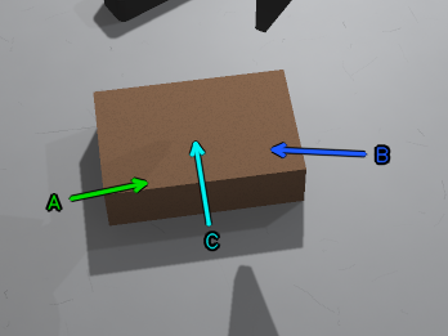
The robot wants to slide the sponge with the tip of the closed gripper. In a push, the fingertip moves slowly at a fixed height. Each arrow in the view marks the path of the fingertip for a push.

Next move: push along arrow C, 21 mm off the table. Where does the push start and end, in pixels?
From (208, 224) to (195, 143)

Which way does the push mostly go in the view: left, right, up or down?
up

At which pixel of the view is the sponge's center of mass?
(198, 146)

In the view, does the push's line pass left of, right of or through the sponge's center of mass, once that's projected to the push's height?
Through it

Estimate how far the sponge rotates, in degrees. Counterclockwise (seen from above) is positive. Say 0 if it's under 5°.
0
